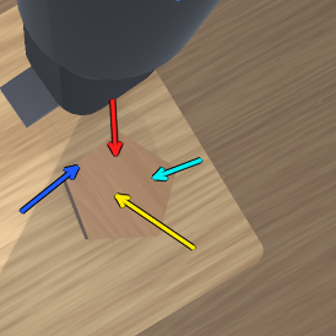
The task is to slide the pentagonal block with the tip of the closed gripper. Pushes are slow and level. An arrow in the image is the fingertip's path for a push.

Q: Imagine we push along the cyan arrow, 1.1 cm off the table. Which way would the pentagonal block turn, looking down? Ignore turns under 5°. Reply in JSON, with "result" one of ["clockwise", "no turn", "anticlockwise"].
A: {"result": "no turn"}
